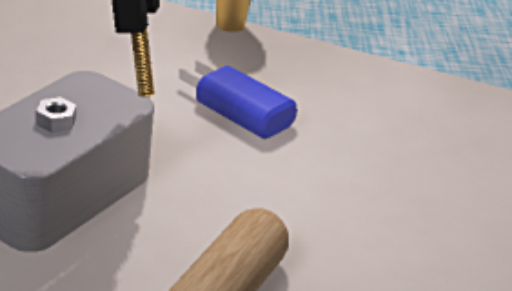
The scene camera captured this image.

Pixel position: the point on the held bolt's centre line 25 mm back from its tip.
(140, 44)
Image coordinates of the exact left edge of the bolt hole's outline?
(46, 107)
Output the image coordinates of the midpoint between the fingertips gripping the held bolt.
(138, 19)
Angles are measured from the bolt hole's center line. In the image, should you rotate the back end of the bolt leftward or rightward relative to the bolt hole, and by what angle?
Rightward, 10°
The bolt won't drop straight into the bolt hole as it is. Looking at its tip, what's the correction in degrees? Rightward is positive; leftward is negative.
-10°
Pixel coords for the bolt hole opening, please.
(56, 107)
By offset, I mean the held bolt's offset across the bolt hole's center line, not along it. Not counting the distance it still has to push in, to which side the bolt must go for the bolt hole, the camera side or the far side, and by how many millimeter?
To the camera side, 13.2 mm.
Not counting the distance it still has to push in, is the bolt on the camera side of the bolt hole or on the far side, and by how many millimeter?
On the far side, 13.2 mm.
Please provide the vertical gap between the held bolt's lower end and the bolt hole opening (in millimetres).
2.0 mm
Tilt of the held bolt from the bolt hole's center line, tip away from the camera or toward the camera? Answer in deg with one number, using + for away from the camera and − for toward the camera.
-6
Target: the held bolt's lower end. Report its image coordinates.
(146, 94)
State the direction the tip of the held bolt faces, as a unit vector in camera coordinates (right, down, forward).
[0.14, 0.93, 0.34]
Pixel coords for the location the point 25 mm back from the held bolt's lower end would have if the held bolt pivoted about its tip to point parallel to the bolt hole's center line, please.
(150, 46)
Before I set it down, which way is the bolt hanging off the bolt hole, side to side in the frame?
Right
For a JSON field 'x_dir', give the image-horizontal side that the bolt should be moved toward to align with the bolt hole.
left
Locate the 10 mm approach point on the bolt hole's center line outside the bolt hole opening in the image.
(57, 88)
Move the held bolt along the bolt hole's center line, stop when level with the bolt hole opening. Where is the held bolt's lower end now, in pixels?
(146, 98)
